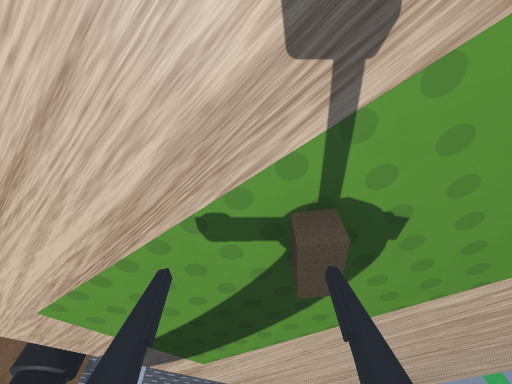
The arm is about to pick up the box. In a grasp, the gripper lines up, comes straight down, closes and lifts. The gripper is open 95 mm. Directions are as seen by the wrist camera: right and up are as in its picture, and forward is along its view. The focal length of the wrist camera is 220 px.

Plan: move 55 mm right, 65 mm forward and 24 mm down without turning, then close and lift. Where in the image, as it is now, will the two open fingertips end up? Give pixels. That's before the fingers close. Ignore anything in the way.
[259, 272] and [362, 271]

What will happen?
It's held firmly, and lifts cleanly.

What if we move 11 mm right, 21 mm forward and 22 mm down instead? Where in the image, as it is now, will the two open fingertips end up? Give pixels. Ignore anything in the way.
[197, 293] and [331, 291]
